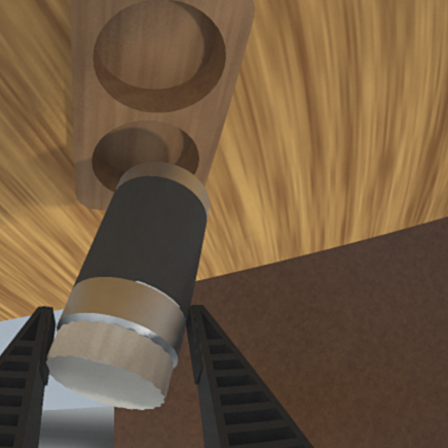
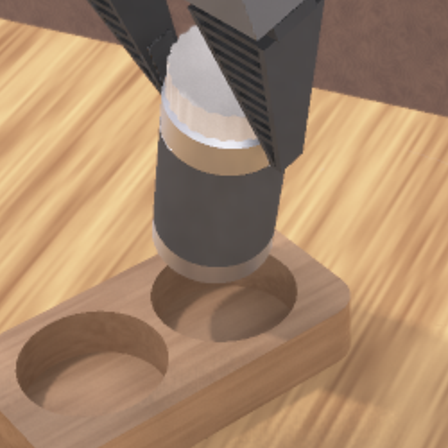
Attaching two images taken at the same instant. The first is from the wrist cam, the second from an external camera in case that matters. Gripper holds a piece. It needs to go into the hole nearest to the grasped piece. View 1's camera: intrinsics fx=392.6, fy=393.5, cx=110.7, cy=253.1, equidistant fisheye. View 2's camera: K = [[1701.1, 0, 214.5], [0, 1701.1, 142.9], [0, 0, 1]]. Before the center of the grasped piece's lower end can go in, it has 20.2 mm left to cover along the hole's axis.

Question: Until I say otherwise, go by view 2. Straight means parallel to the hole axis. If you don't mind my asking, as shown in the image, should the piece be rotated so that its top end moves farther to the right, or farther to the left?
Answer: Its top end should move 6.0° farther to the left.
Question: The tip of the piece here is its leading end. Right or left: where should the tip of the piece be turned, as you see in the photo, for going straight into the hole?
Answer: right
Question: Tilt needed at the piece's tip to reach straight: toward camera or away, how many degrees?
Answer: Toward, 16.2°
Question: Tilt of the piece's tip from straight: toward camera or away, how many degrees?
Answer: Away, 16.2°
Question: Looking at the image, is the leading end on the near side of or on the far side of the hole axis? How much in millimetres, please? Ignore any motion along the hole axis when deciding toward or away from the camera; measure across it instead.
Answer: Far side, 7 mm
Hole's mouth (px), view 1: (145,163)
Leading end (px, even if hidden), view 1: (163,197)
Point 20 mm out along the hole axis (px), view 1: (148,193)
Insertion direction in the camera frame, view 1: [0.00, -0.83, 0.56]
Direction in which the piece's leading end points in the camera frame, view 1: [0.29, -0.75, 0.60]
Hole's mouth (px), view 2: (223,292)
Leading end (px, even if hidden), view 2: (212,235)
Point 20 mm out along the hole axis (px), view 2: (221,248)
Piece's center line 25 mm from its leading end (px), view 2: (217,193)
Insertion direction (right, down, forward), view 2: [0.05, 0.81, 0.58]
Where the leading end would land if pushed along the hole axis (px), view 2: (215,280)
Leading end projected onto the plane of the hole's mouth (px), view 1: (160,166)
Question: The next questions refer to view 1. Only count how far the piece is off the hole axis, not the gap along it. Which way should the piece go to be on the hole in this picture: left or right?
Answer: left
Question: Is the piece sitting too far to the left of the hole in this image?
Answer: No
